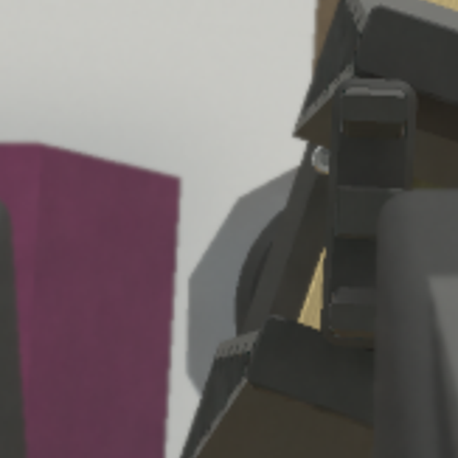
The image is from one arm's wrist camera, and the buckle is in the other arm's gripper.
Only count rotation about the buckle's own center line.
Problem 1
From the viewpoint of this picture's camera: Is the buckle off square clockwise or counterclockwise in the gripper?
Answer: counterclockwise

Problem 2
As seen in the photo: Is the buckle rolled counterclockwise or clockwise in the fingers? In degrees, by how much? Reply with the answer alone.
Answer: counterclockwise, 15.8°

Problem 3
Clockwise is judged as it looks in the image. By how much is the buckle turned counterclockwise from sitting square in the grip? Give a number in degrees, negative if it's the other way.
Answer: +15.8

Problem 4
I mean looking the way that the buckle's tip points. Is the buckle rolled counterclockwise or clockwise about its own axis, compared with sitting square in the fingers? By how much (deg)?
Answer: clockwise, 15.8°

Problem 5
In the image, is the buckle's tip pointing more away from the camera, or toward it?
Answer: toward
